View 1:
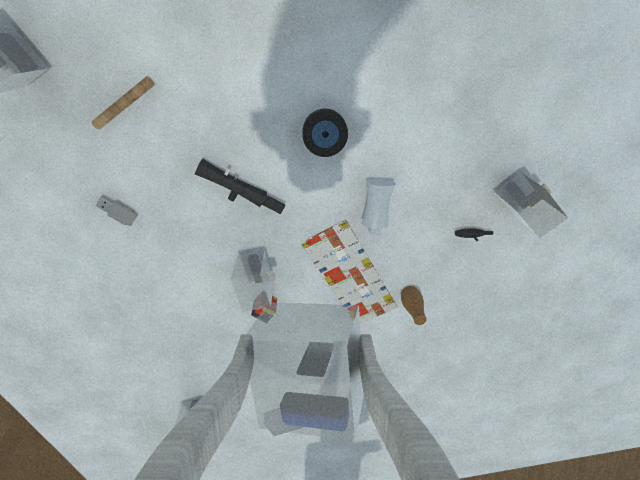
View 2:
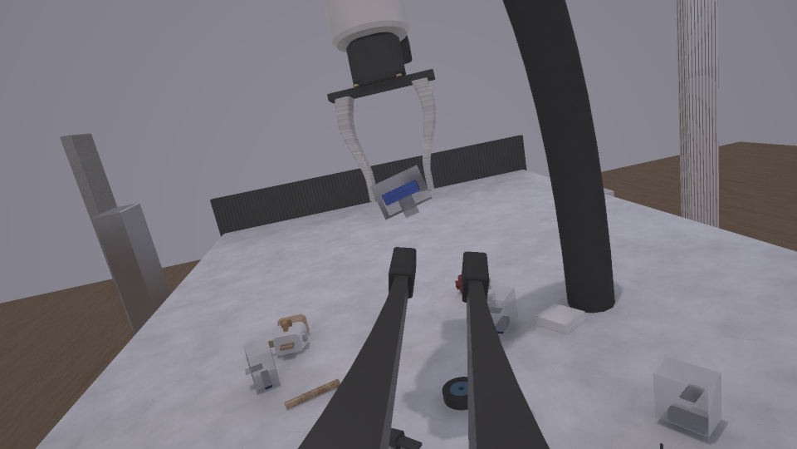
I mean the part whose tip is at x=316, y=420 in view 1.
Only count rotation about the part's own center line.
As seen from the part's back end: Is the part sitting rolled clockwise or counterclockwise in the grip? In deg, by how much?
Clockwise, 14°
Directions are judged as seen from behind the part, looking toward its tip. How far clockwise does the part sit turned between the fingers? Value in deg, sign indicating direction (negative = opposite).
14
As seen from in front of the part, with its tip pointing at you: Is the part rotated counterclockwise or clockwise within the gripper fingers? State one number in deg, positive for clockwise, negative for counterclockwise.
-14
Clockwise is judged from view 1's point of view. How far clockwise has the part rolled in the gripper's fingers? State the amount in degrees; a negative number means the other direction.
14
